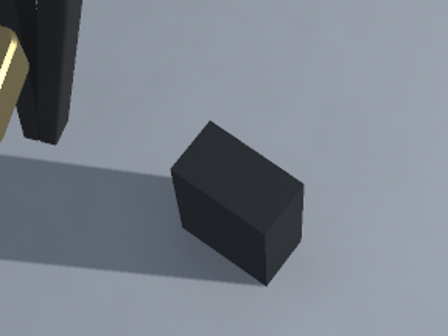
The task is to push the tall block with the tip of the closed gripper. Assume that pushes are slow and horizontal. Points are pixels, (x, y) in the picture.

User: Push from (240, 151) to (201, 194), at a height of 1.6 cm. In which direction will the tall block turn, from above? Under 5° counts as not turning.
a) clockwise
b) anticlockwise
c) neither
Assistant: b
